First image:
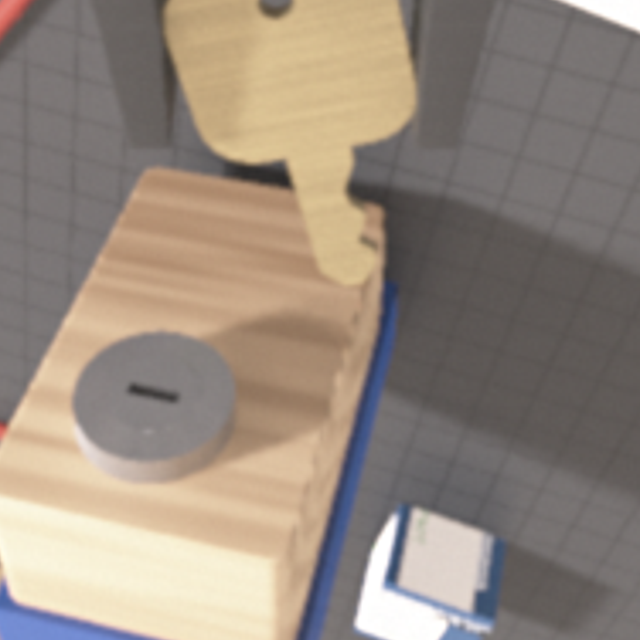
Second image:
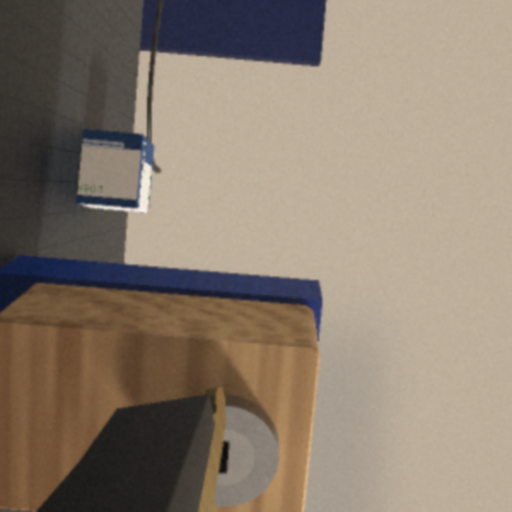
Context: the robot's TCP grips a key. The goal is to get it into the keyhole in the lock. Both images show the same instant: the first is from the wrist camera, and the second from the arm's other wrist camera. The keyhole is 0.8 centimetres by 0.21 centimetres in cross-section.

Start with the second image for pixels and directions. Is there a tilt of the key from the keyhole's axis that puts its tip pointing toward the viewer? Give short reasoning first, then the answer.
Tip at (218, 393)
10 mm back along its center line: (210, 433)
If it were straight, that would be at (212, 420)
The difference has a component of 14.2 px away from the viewer
At about 5.87 px/mm, that's 14.2 / 5.87 = 2.4 mm
Its tail end leans asin(2.4 / 10) = 14° that way, so its tip points toward the viewer
Final answer: Yes

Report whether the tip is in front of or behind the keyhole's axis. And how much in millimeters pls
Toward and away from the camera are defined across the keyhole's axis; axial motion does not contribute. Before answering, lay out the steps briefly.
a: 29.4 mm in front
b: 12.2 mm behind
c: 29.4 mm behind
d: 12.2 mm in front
The second image: tip at (218, 393), keyhole at (223, 457)
The first image: tip at (354, 279), keyhole at (153, 393)
Let g be the gap along the axis, d the offset away from the second image's camera, and s the offset to the right in the second image
s ≈ -3.1 mm
In the second image it looks -10.1 mm out along the axis: 0.49 g + 0.87 d + 0.02 s = -10.1
In the first image it looks 27.1 mm across the axis (right is positive): -0.87 d - 0.49 s = 27.1
Solving: g = 31.7 mm, d = -29.4 mm
Final answer: a

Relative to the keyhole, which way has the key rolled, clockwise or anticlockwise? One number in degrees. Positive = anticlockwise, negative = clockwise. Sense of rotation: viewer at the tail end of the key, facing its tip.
14
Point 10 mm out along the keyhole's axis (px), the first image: (148, 349)
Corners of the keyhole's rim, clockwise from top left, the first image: (131, 382), (181, 392), (176, 404), (126, 393)
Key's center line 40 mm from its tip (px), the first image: (281, 15)
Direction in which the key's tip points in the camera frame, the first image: [0.23, 0.79, 0.57]
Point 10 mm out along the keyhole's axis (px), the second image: (220, 481)
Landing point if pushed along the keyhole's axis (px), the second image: (230, 330)
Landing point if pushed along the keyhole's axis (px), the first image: (347, 430)

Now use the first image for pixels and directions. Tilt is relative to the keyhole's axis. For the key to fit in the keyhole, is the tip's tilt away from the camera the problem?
No

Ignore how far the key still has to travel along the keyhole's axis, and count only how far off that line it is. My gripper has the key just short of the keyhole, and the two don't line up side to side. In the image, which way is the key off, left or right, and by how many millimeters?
Right, 28.4 mm

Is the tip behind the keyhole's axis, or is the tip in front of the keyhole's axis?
In front

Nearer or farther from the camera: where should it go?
farther
